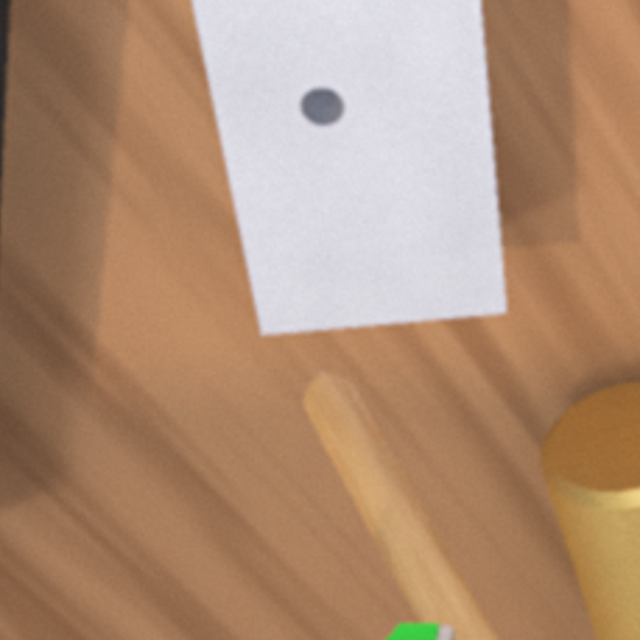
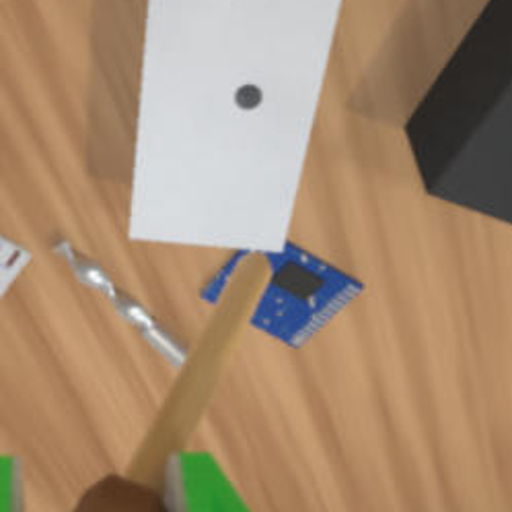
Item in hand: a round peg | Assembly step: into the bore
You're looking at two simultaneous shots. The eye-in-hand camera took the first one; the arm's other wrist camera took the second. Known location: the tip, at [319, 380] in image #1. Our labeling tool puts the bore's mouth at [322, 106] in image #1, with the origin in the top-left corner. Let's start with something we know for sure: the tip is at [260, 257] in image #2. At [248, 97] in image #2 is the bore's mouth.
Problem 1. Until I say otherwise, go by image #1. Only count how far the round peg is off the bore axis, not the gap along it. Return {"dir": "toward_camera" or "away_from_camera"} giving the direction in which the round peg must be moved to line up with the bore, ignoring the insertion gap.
{"dir": "toward_camera"}

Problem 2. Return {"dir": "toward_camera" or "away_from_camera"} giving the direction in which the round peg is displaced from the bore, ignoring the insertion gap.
{"dir": "away_from_camera"}

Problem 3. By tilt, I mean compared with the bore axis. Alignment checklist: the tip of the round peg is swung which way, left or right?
left

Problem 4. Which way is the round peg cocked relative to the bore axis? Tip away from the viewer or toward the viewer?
Away

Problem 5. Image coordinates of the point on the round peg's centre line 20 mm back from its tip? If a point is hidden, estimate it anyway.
[380, 490]

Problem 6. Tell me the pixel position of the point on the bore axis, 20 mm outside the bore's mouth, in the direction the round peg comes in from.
[321, 188]

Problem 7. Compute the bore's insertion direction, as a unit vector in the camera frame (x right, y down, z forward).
[-0.16, -0.65, 0.75]

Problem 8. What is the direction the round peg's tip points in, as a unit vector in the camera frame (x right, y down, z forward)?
[-0.47, -0.57, 0.68]

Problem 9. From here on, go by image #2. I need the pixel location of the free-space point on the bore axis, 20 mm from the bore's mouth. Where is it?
[251, 146]

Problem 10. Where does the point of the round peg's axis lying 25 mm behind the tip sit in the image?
[207, 360]

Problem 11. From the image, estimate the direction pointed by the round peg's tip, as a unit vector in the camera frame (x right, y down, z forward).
[0.44, -0.60, 0.67]

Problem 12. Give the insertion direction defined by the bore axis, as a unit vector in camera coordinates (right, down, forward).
[0.14, -0.65, 0.75]

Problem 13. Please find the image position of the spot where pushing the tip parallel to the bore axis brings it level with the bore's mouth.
[249, 91]

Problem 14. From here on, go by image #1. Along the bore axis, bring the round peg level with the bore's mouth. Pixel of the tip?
[324, 115]
